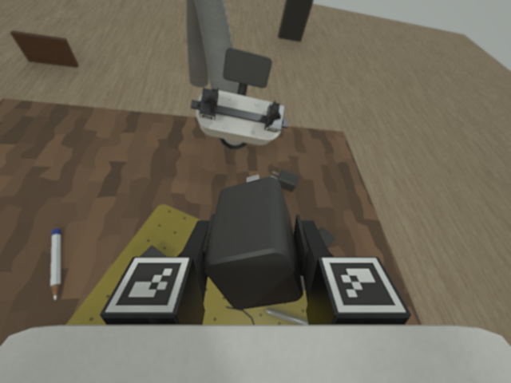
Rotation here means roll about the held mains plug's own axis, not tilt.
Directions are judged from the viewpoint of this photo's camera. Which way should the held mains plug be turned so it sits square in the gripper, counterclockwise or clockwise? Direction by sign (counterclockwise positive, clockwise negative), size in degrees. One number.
-18
